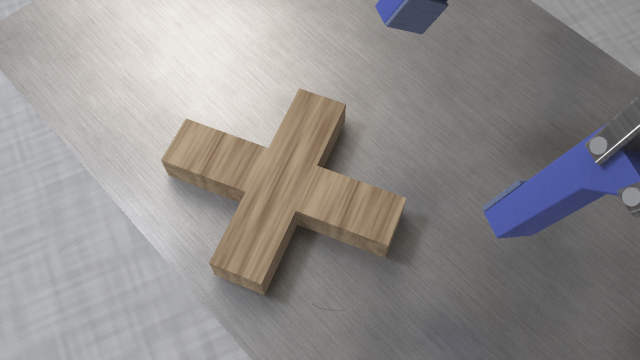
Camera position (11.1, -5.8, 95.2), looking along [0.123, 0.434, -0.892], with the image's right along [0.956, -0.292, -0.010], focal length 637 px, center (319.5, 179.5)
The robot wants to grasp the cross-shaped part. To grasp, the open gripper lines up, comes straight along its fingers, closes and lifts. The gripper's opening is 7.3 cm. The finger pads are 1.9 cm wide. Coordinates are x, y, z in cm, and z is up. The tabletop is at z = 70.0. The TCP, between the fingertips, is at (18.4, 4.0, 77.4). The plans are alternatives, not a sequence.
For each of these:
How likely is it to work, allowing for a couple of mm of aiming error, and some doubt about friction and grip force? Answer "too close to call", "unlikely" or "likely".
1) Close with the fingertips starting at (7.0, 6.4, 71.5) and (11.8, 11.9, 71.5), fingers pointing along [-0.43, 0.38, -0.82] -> likely
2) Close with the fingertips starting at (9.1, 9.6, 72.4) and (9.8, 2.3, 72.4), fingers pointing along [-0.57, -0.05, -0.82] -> unlikely
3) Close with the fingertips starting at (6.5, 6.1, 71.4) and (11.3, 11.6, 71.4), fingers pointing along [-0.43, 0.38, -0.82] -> likely
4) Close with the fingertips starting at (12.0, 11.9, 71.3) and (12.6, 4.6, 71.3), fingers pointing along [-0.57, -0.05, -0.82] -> unlikely
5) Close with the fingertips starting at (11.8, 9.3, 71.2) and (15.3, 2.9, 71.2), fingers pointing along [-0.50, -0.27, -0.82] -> unlikely
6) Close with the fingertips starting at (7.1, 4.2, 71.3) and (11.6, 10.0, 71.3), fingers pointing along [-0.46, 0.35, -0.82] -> likely
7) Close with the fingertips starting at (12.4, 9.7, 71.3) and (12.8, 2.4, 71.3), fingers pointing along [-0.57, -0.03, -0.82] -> unlikely
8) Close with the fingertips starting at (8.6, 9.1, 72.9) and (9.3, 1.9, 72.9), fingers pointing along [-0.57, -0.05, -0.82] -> unlikely
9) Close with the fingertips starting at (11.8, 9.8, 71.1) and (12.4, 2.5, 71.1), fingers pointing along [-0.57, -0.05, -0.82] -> unlikely
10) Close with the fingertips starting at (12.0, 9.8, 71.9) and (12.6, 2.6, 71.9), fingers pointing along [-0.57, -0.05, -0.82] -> unlikely
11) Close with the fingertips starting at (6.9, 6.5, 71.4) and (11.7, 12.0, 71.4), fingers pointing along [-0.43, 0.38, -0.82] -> likely
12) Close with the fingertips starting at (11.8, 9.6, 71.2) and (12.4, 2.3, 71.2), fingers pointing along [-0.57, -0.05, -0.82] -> unlikely
